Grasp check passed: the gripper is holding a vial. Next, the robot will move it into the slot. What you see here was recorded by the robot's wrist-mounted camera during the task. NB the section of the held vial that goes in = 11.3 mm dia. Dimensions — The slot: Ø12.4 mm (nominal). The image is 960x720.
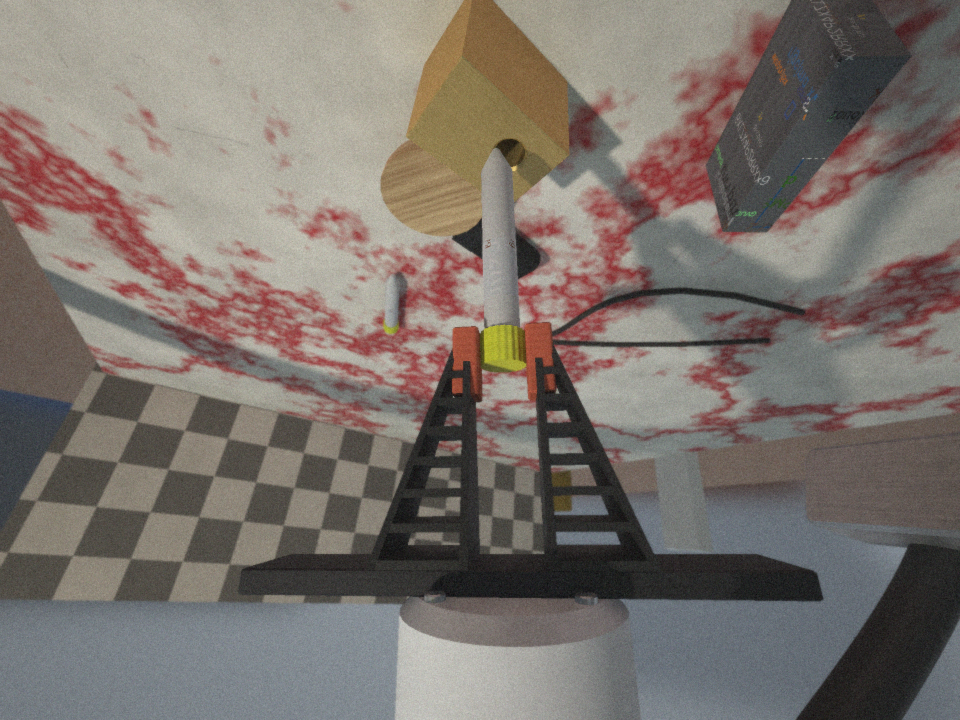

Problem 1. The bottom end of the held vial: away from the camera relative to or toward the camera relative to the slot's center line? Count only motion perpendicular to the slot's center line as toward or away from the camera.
toward
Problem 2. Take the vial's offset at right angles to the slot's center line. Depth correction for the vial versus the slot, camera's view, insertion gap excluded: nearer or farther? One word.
farther
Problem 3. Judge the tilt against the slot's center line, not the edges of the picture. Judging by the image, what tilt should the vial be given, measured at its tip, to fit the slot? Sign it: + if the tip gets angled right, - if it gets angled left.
6°
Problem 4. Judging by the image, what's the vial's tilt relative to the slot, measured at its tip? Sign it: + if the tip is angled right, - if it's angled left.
-6°
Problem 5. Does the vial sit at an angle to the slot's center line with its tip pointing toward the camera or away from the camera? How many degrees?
toward, 8°
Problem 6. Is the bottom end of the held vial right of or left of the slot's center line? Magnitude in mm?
left, 5.3 mm
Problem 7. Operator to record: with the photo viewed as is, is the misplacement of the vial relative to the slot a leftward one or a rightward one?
Leftward
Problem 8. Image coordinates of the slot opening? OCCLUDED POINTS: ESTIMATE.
(509, 155)
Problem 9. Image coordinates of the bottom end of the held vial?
(495, 151)
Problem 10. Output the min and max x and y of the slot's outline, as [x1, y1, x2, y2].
[494, 140, 524, 168]
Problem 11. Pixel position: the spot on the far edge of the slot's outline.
(508, 168)
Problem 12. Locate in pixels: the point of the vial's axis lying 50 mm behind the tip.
(500, 269)
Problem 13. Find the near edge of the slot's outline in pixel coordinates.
(510, 140)
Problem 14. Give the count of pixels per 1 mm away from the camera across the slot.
2.3
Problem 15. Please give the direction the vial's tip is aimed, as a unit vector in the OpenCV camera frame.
[-0.02, -0.95, 0.31]
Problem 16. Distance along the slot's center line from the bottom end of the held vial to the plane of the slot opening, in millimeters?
8.9 mm
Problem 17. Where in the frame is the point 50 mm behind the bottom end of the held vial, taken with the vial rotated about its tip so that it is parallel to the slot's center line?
(485, 256)
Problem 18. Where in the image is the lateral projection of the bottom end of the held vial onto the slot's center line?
(508, 170)
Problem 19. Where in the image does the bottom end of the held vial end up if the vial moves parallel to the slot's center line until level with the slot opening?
(497, 135)
